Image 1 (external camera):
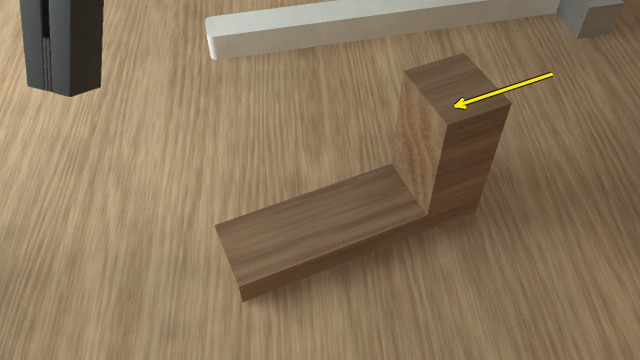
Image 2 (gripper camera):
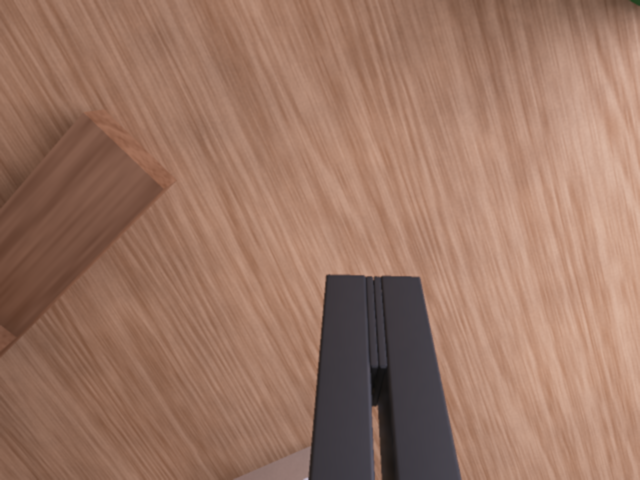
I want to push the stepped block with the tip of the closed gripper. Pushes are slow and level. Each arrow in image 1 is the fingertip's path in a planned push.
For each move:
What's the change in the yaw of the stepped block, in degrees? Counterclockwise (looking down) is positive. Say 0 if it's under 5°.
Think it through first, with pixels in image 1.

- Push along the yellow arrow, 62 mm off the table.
Center of mass: [397, 177]
Path: [551, 74] to [456, 105]
Looking along the push, its line passes 1 mm right of the center of mass.
That leaves almost no lever to turn it.
Answer: 0
